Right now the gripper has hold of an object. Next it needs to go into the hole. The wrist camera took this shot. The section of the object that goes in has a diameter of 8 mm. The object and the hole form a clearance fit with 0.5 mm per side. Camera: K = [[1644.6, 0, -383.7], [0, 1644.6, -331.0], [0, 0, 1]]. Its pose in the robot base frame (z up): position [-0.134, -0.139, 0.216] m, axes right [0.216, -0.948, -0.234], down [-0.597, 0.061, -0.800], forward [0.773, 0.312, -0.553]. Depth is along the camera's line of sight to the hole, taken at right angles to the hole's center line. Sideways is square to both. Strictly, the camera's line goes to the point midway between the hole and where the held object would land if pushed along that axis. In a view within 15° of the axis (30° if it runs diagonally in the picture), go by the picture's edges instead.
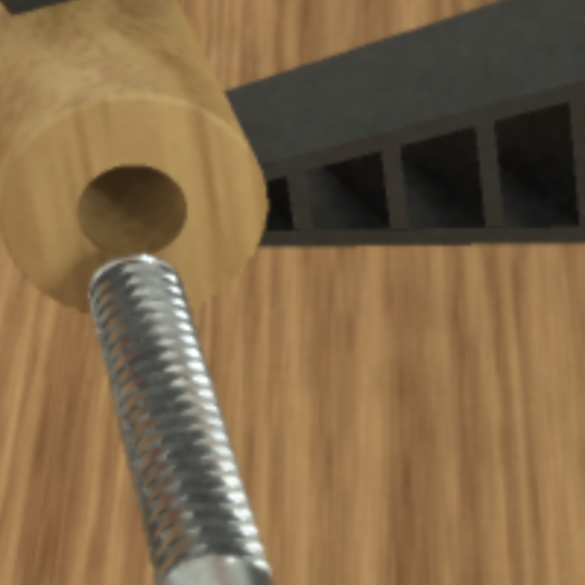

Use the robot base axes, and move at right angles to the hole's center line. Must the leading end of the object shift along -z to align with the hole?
No
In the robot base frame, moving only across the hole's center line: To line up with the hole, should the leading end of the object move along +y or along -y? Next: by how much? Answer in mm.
-y, 0.5 mm
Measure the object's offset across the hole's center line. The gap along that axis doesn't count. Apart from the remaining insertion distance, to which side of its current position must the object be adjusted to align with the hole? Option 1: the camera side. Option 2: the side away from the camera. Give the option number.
1
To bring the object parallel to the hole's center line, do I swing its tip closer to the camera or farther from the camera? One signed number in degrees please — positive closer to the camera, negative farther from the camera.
-8.5
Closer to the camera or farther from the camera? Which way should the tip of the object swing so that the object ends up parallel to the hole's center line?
Farther
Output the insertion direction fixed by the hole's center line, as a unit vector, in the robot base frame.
[0.93, 0.19, -0.32]
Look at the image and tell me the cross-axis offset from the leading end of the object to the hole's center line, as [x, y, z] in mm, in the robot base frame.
[2.0, -0.5, 5.5]
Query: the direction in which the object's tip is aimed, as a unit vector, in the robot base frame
[0.97, 0.18, -0.17]
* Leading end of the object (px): (134, 286)
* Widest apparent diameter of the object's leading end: 94 px
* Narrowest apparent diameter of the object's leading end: 68 px
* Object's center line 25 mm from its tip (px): (208, 561)
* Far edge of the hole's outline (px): (146, 255)
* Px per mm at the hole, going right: 12.2
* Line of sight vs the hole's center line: 36.0°
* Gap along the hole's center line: 2.0 mm
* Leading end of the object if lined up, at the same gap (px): (137, 226)
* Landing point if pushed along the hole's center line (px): (129, 271)
